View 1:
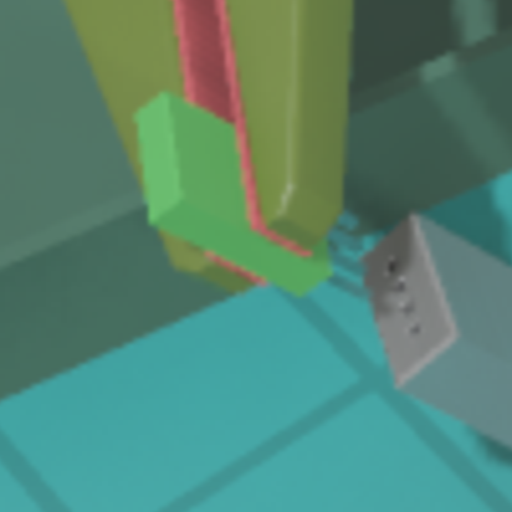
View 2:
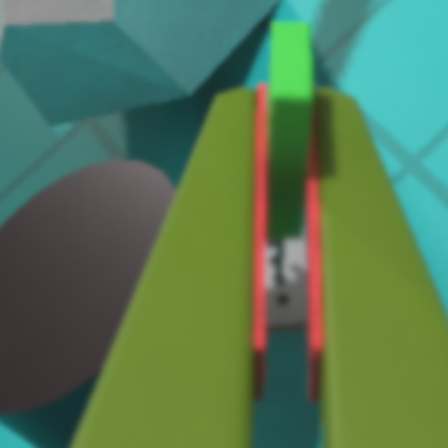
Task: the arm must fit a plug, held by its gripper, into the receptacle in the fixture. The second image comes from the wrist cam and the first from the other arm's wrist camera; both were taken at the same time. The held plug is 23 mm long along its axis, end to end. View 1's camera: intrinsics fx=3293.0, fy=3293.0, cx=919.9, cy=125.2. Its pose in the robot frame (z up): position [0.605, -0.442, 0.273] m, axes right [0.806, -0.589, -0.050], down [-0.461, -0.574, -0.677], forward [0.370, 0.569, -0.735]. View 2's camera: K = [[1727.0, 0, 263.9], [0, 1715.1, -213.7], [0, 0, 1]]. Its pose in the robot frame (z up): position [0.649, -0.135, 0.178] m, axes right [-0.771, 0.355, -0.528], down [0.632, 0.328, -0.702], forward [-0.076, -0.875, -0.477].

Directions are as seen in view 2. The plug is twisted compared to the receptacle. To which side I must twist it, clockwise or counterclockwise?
Counterclockwise

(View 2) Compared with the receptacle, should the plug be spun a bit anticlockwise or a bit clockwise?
anticlockwise

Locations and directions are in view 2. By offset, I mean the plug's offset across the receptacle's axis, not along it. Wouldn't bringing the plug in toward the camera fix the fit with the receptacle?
No

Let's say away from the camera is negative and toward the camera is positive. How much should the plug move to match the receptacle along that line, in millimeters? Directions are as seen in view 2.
-2 mm
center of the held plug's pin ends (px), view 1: [361, 259]
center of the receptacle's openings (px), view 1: [402, 297]
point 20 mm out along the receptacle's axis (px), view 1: [232, 204]
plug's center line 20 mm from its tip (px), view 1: [182, 168]
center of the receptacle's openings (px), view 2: [278, 270]
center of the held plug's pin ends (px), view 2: [278, 245]
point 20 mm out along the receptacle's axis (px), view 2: [284, 112]
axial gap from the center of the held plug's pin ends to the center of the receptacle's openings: 5 mm
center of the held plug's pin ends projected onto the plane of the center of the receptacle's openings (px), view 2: [276, 282]
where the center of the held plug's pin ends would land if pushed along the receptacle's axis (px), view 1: [401, 281]

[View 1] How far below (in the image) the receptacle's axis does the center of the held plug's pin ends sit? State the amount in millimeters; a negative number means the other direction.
-1

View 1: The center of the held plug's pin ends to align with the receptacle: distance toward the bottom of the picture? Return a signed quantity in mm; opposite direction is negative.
1
